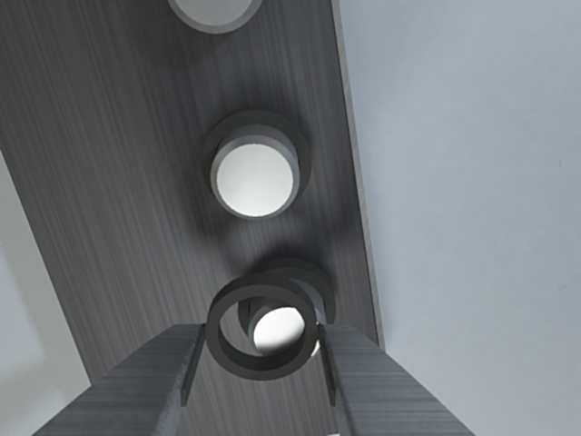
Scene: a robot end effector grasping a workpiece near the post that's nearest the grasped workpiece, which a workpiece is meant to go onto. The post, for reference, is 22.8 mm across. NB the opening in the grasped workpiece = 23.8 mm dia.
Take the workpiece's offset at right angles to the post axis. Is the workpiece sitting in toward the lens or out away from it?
in
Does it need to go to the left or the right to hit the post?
right
